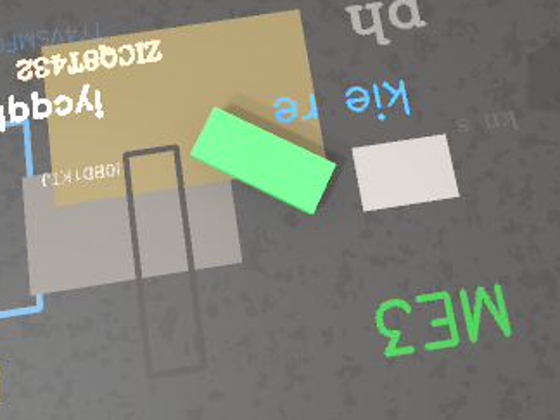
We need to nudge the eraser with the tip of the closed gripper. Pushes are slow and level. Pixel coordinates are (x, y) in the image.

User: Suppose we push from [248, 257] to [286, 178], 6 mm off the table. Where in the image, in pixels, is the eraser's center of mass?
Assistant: [262, 161]

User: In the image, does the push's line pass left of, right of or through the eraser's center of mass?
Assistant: Right of it

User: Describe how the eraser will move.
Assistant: It slides, and turns counterclockwise by about 20° (seen from above).
